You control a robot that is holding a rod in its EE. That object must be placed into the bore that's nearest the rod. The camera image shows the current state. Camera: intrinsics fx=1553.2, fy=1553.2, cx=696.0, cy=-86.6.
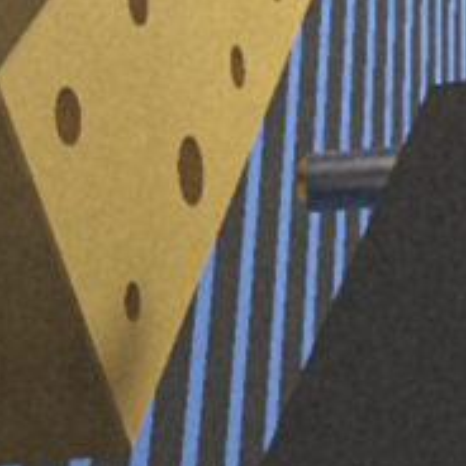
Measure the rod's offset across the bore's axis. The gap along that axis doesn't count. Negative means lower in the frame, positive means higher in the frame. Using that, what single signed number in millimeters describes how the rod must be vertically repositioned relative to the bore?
+2.1 mm
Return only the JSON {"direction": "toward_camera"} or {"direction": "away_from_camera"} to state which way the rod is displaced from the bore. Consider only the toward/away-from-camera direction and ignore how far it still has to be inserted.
{"direction": "toward_camera"}
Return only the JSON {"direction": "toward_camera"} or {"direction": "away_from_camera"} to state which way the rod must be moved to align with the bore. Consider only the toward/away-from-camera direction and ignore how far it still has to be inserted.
{"direction": "away_from_camera"}
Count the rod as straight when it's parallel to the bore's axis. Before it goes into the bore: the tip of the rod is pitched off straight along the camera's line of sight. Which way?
Toward the lens
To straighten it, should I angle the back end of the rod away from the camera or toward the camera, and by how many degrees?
Toward the camera, 5 degrees
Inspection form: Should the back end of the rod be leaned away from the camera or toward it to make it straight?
The back end should be leaned 5° toward the camera.
